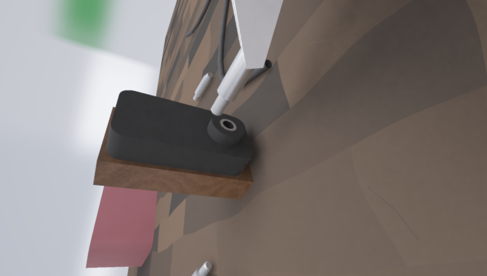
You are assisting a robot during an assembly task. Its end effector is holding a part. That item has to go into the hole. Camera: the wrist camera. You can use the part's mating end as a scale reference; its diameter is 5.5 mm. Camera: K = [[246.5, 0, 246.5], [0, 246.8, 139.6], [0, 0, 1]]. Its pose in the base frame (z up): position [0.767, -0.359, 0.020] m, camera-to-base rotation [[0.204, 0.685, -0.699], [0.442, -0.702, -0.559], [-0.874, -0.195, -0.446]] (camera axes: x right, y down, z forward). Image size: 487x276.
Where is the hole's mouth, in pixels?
(228, 124)
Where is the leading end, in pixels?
(215, 112)
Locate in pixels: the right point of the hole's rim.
(233, 127)
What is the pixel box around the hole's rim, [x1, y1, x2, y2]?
[222, 120, 233, 128]
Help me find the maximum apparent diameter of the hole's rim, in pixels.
12 px
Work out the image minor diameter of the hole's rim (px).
7 px
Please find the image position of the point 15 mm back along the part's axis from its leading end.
(230, 87)
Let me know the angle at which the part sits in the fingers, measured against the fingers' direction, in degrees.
30 degrees
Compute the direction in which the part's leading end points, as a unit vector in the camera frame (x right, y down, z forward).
[-0.50, 0.65, 0.57]
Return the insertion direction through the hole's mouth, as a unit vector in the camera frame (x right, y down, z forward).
[-0.44, 0.70, 0.56]
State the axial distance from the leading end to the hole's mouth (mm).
6.2 mm
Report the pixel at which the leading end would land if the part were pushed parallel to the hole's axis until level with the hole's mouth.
(210, 122)
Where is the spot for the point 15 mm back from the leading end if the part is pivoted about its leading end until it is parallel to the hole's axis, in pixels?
(228, 85)
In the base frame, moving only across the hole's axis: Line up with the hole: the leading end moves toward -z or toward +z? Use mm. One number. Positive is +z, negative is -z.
-9.4
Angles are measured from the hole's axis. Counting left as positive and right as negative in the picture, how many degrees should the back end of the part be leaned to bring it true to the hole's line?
4°
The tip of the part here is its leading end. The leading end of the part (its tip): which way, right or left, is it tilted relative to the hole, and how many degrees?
Left, 4°
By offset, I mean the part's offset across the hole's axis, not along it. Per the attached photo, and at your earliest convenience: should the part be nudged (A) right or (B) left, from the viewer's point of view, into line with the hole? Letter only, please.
A
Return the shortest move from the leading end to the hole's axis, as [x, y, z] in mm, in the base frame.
[-1.7, 0.0, -9.4]
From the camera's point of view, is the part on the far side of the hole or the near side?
The near side
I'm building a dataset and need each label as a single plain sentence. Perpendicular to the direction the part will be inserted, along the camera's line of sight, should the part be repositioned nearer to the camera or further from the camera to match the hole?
It should be repositioned further from the camera.
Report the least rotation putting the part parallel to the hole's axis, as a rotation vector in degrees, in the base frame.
[3, 0, 3]
